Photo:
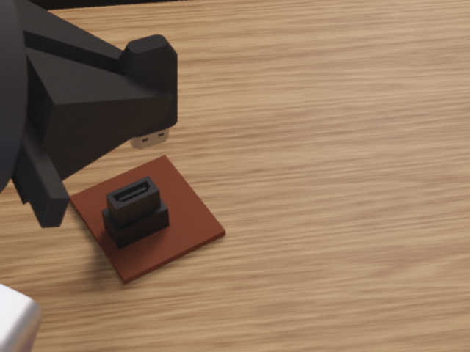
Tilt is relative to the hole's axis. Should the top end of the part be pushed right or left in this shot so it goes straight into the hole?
Left.
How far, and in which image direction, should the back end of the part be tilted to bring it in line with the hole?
3° to the left
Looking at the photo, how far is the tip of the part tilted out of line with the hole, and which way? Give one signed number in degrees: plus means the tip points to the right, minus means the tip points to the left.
-3°
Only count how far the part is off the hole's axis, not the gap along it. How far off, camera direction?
2 mm too far from the camera.
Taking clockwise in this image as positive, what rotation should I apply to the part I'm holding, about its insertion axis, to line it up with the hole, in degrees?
-5°
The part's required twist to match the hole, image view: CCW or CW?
CCW
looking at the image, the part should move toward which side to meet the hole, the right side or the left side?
the left side
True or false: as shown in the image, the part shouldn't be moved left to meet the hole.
False
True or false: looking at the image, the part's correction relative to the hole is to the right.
False
